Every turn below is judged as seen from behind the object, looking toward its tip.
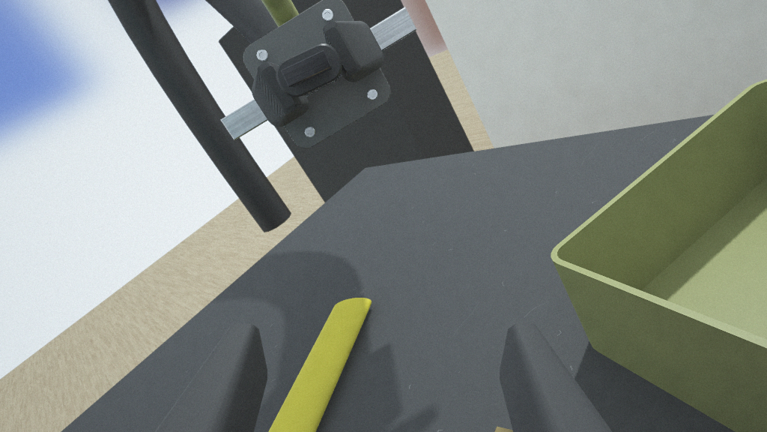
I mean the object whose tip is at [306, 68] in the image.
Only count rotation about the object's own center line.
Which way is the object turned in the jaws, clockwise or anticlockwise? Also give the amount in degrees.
5.7° anticlockwise
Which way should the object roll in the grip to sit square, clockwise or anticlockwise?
clockwise
